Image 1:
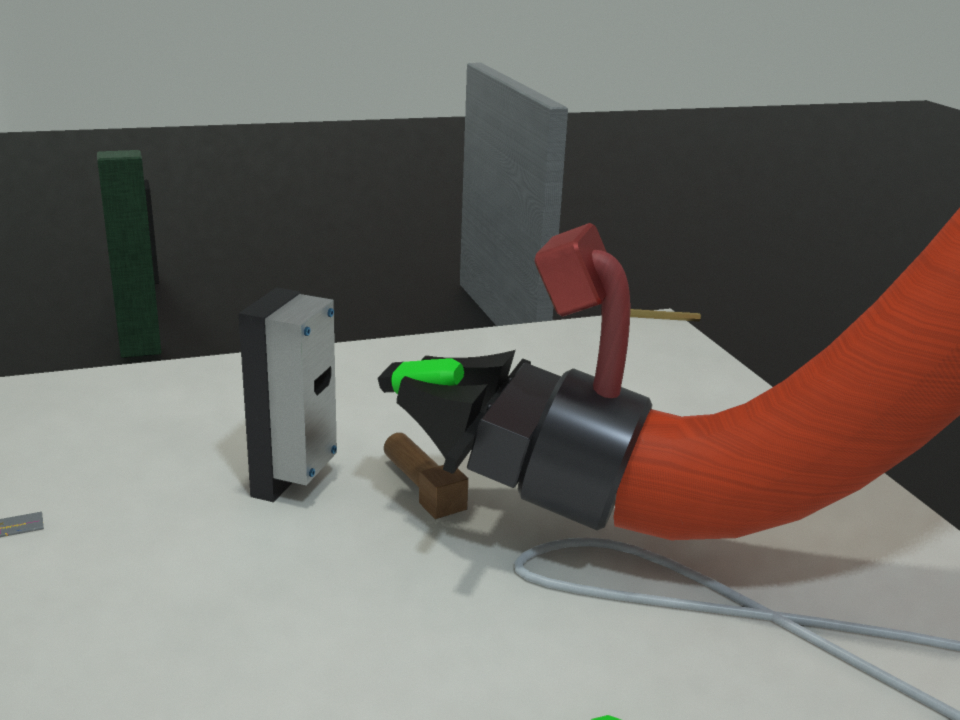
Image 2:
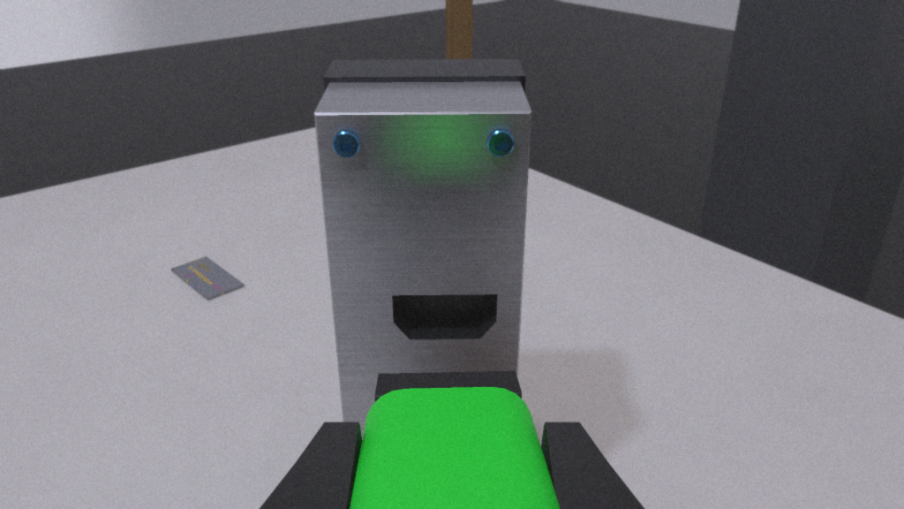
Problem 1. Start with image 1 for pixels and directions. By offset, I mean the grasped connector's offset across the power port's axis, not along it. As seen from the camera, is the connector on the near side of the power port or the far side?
near
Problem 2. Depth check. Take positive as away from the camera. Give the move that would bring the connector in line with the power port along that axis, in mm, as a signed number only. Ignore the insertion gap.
+4.4
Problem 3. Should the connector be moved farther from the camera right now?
Yes
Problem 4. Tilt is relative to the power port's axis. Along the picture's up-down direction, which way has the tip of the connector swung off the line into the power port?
Downward
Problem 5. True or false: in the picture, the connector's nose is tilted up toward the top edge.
False
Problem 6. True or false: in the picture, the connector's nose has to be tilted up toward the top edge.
True
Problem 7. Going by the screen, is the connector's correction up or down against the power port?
The correction is down on the screen.
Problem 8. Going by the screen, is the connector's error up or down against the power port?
The error is up on the screen.
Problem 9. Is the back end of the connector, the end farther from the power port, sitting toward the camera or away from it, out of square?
Toward the camera
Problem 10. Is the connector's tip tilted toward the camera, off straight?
No.
